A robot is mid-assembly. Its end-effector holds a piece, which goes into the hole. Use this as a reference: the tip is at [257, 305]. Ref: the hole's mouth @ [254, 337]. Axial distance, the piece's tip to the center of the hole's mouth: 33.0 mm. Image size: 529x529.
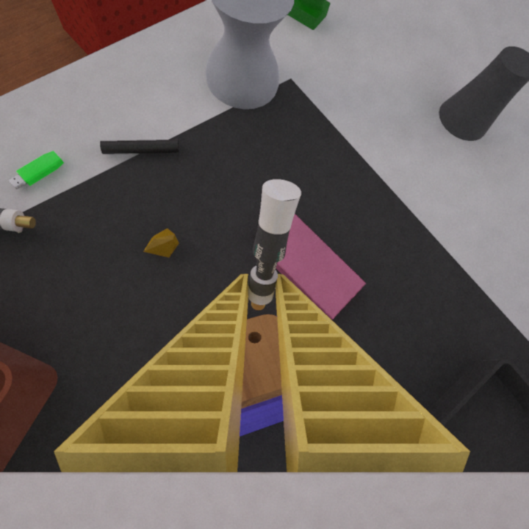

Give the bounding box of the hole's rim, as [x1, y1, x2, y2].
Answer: [248, 331, 261, 343]
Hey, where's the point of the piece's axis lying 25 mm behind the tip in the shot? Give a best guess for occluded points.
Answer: [265, 269]
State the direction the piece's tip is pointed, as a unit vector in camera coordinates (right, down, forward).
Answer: [-0.14, 0.71, 0.69]
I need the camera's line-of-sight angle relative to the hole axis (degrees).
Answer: 31 degrees
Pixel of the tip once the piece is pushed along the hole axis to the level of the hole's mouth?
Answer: [258, 339]
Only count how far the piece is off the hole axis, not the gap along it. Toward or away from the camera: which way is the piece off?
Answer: Toward the camera
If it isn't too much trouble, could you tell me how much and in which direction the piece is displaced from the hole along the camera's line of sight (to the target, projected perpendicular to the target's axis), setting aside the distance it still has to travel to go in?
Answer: 2 mm toward the camera
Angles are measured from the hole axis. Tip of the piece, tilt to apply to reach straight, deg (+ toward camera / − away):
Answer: -3°
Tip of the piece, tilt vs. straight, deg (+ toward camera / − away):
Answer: 3°
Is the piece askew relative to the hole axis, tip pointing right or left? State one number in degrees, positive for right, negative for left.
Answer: -8
